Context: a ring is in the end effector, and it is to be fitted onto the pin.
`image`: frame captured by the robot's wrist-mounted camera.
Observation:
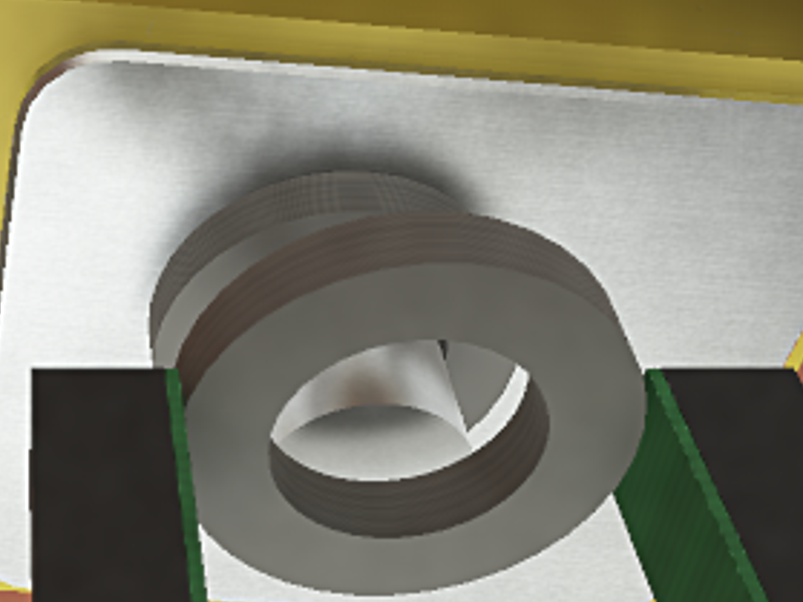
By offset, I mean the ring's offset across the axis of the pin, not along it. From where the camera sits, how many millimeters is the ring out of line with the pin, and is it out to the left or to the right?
5.2 mm, to the right
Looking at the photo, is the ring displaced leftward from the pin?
No
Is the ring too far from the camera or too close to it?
Too close to the camera, by 21.5 mm.
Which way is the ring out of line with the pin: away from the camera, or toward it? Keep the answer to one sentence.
It is out of line toward the camera.
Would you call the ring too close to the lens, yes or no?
Yes
